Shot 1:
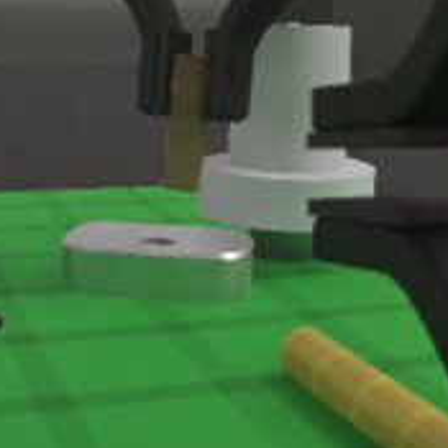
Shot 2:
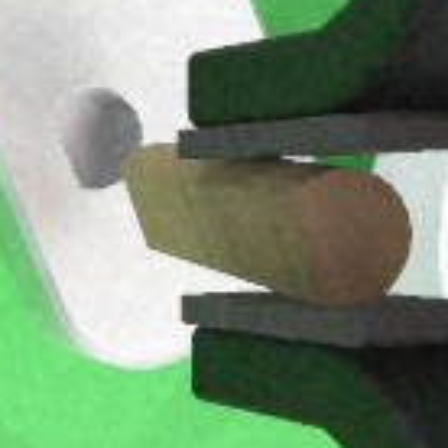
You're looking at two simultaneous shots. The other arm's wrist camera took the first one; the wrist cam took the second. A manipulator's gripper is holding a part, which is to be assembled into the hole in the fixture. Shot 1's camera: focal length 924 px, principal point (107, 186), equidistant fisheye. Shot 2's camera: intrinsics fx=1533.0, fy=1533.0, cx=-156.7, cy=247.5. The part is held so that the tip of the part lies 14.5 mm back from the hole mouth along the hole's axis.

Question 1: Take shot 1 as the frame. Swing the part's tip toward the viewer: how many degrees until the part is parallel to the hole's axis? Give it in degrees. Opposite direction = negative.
2
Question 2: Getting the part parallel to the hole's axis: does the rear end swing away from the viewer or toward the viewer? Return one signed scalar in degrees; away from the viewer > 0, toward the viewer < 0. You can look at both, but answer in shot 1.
2
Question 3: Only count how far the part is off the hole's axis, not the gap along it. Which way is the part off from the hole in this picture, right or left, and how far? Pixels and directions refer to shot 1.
Right, 5.8 mm
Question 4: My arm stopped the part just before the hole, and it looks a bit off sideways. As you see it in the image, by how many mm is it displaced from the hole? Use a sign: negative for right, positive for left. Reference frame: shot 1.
-5.8 mm
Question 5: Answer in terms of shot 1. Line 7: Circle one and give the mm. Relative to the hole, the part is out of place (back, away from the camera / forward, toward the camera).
Forward, toward the camera, 1.8 mm
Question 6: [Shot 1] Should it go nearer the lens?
No
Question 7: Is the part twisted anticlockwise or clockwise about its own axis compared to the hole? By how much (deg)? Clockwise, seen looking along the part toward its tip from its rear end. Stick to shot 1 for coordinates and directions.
clockwise, 1°
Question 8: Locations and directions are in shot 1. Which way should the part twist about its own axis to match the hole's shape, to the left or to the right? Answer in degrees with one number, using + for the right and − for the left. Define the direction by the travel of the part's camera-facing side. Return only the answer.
1
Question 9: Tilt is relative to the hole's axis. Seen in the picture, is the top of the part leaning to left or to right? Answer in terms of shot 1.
right
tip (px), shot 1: (181, 189)
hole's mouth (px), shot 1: (157, 242)
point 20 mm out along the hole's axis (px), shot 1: (159, 166)
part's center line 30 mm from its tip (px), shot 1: (193, 73)
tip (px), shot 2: (161, 196)
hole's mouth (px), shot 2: (93, 138)
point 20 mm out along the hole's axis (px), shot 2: (166, 128)
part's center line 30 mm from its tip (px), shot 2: (317, 232)
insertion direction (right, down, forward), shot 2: [-0.16, -0.03, 0.99]
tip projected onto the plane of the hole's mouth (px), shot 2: (108, 196)
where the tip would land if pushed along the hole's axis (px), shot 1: (179, 244)
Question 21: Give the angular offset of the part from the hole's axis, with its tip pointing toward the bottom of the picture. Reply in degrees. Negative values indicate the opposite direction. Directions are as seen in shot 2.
-5
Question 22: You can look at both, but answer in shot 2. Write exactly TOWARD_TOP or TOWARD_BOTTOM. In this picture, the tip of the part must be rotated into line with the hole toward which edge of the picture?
TOWARD_BOTTOM
